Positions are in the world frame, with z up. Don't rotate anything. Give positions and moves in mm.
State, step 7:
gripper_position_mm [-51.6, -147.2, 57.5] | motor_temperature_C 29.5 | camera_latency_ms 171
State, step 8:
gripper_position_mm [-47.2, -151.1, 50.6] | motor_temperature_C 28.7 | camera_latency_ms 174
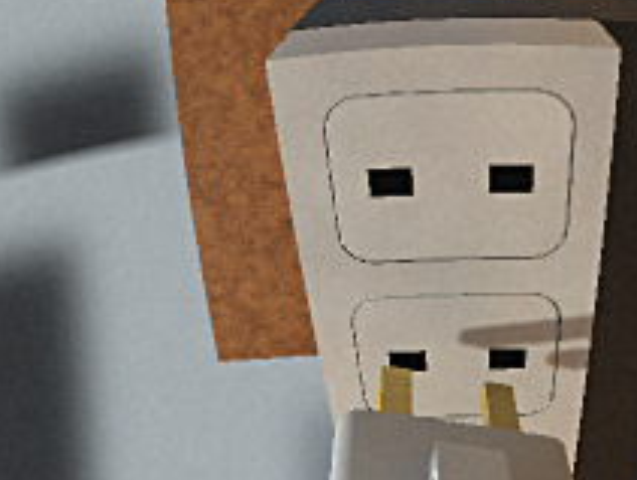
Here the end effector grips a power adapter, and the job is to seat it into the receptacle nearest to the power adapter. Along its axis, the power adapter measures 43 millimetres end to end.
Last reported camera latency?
174 ms
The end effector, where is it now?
[-47.2, -151.1, 50.6]
